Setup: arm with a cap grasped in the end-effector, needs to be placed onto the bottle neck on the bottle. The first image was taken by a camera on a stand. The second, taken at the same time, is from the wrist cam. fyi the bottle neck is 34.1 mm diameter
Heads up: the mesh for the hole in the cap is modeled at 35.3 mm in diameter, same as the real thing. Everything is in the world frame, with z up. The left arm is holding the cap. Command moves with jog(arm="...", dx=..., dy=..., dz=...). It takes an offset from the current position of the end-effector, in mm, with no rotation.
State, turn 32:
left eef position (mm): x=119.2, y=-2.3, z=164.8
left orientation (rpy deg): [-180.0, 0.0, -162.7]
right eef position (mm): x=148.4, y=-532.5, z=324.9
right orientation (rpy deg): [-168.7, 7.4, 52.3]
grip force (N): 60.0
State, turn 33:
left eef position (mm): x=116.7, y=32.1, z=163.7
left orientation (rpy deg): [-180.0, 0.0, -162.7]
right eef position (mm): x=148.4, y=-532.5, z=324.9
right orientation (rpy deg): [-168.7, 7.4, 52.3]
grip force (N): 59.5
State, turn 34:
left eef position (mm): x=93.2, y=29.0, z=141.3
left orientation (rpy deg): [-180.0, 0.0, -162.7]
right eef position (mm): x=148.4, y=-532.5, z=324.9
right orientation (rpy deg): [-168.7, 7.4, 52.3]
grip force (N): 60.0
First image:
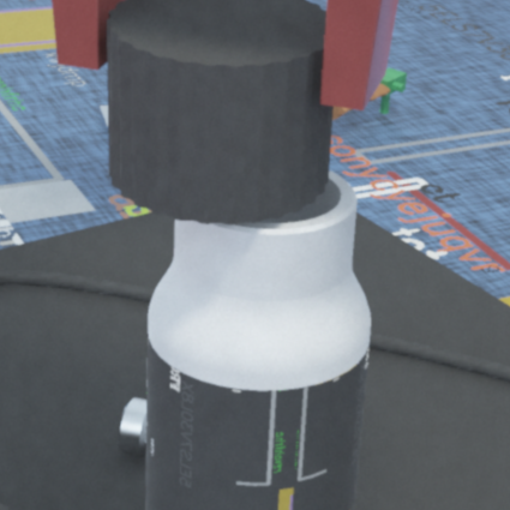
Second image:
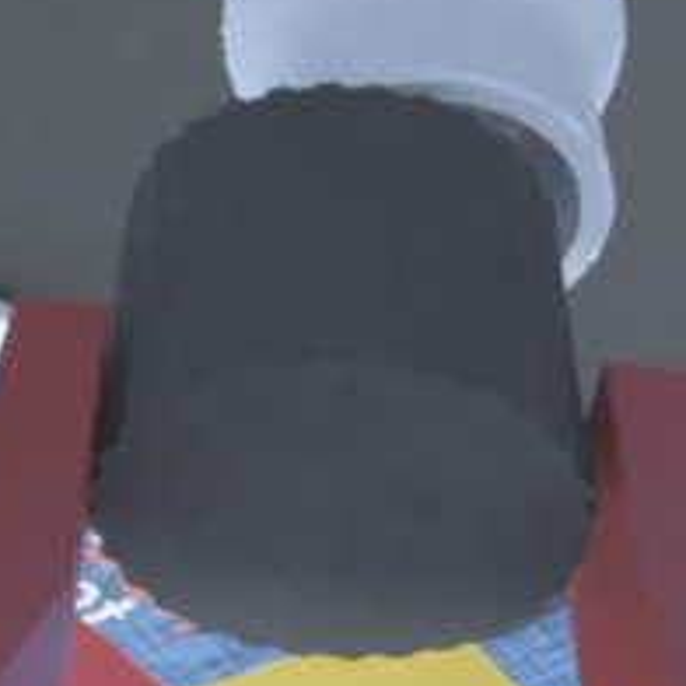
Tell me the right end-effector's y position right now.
-532.5
